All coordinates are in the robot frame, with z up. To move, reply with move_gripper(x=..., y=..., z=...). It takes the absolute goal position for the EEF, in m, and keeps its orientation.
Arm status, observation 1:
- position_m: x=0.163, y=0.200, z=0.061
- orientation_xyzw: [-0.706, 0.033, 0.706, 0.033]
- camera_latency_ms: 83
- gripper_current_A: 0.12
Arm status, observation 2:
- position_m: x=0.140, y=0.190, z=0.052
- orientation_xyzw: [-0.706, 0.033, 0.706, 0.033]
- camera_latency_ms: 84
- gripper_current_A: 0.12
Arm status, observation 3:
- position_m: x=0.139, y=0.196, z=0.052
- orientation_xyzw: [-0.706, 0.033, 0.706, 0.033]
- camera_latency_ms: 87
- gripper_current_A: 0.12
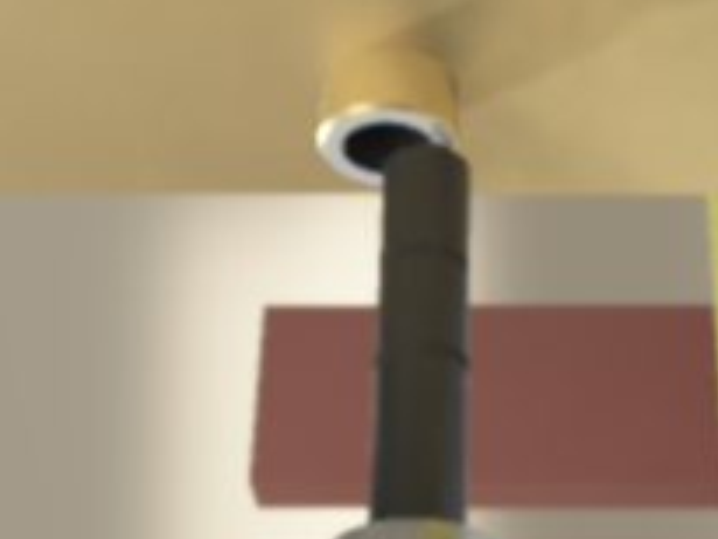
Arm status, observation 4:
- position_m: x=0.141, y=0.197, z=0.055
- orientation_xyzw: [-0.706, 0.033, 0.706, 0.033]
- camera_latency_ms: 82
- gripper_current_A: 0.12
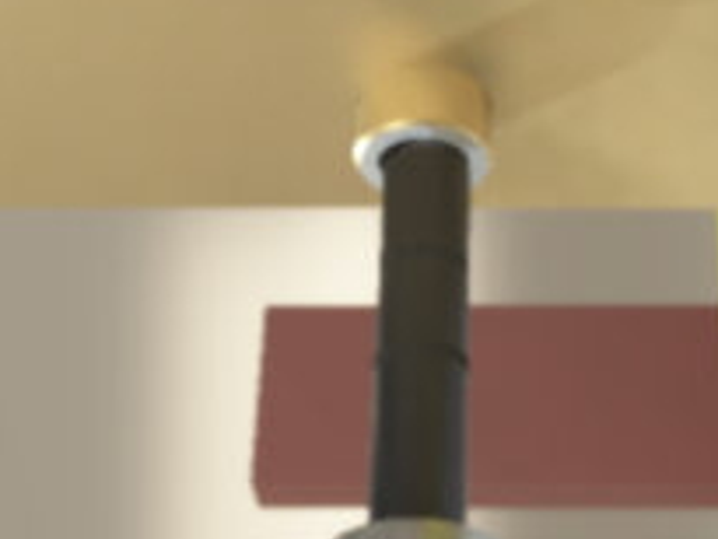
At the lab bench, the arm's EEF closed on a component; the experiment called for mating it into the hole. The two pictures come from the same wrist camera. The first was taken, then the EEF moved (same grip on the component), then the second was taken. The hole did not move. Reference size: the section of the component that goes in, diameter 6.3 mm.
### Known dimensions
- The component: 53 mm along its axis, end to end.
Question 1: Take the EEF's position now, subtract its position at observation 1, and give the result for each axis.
x=-0.022, y=-0.003, z=-0.006
